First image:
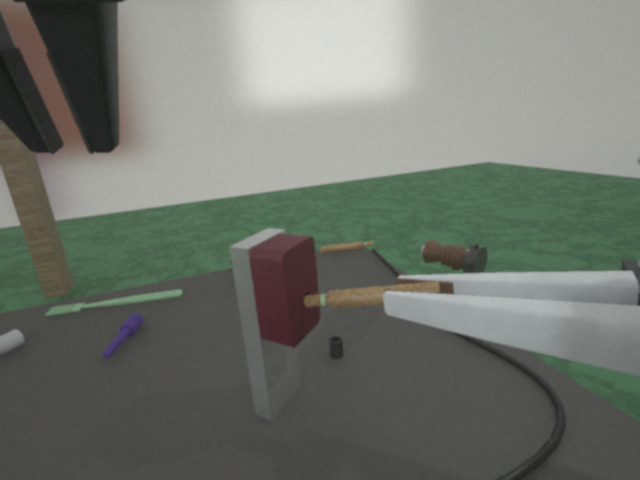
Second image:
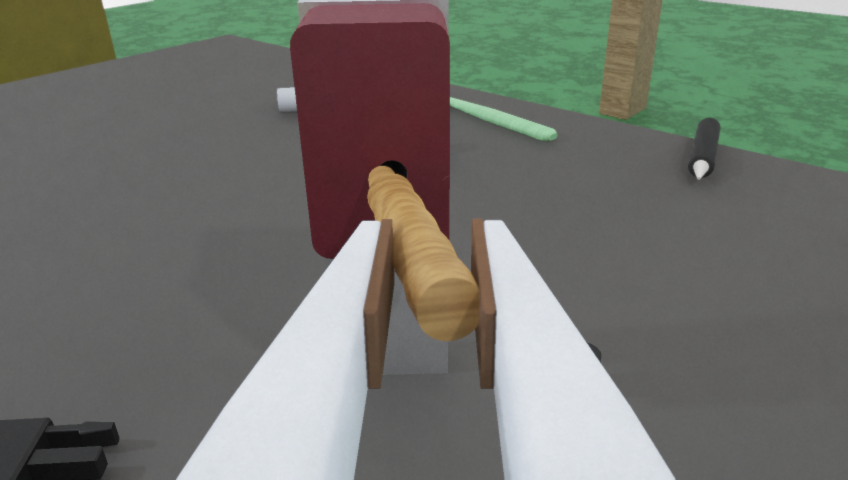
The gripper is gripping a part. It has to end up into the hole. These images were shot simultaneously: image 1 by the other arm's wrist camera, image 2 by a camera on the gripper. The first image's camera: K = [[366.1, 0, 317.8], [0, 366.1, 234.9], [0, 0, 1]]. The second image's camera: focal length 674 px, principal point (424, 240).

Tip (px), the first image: (306, 301)
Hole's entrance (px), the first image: (307, 298)
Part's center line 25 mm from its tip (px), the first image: (342, 298)
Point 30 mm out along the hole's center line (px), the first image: (348, 306)
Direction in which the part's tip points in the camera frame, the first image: [-0.92, 0.14, 0.38]
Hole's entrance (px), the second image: (392, 174)
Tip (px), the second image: (382, 179)
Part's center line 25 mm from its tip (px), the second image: (395, 204)
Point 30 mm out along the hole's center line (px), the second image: (389, 227)
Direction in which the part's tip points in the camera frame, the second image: [-0.18, -0.32, 0.93]
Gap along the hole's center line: 1.0 mm
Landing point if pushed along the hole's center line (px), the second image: (382, 177)
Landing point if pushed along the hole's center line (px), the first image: (305, 300)

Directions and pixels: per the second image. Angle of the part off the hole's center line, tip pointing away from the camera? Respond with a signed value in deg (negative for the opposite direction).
11

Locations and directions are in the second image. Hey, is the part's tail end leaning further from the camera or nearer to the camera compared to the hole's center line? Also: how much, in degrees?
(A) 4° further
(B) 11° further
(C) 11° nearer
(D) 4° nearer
C

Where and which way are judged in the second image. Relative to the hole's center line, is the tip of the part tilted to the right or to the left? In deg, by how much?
8° left

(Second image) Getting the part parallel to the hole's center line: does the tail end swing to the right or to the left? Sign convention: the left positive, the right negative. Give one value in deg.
8

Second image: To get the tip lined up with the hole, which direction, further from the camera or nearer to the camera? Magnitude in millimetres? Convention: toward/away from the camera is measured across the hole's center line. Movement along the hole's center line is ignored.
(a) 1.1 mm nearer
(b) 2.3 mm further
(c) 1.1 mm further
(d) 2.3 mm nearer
a

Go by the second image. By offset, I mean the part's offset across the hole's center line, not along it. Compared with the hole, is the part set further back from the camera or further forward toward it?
Further back

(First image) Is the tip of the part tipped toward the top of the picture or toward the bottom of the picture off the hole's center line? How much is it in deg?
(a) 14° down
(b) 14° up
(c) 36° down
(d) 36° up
a
